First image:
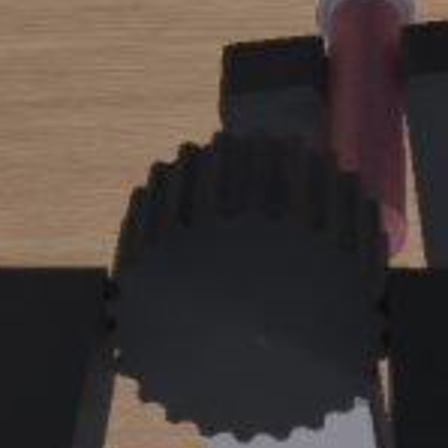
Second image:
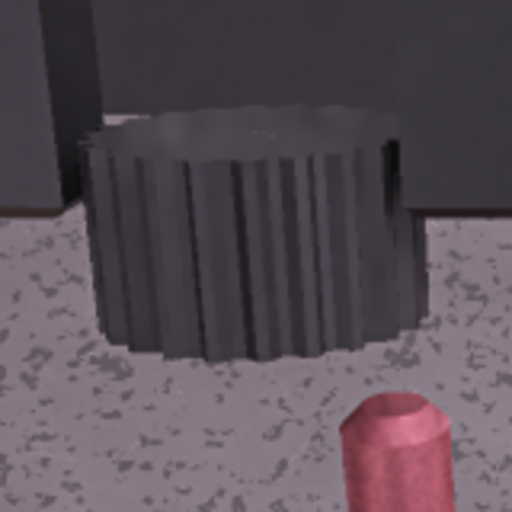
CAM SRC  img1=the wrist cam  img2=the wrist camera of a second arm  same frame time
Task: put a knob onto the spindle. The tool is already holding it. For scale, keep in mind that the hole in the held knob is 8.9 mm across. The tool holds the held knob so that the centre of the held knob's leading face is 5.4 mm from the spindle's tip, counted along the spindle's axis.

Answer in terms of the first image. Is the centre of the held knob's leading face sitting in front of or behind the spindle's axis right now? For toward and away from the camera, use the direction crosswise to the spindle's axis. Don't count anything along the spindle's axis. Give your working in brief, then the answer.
The first image: leading end at (255, 245), spindle at (363, 244)
The second image: leading end at (265, 318), spindle at (393, 404)
Let g be the gap along the axis, d the offset away from the first image's camera, and s the offset to the right in the first image
s ≈ -10.6 mm
In the first image it looks 0.3 mm out along the axis: 0.62 g + 0.78 d + 0.04 s = 0.3
In the second image it looks 7.3 mm out along the axis: 0.93 g - 0.37 d - 0.09 s = 7.3
Solving: g = 5.5 mm, d = -3.4 mm
Answer: in front
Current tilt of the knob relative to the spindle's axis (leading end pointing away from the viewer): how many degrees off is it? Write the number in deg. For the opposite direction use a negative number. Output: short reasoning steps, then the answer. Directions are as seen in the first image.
If it were straight, the knob would be seen about 38° from end-on
It's seen about 33° from end-on
Its tail end leans 38 - 33 = 5° toward the viewer, so its leading end points away from the viewer
Answer: +5
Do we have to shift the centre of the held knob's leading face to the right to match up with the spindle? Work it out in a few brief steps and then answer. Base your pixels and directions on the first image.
Leading end at (255, 245), spindle at (363, 244)
Gap along the axis ≈ 5.4 mm
Pushed straight on, it lands at (257, 211)
Its miss has a component of 107.4 px to the left
Scale that way ≈ 10.18 px/mm
Offset = 107.4 / 10.18 = 10.6 mm
Answer: yes
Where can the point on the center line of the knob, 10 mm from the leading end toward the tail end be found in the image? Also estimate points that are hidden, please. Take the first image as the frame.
(250, 305)
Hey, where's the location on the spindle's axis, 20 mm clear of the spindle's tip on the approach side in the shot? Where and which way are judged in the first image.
(362, 380)
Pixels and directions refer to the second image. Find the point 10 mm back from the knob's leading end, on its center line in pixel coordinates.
(255, 187)
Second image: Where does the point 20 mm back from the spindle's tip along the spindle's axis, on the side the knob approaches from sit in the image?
(372, 143)
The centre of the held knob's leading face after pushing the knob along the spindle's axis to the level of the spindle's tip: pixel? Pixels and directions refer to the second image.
(272, 384)
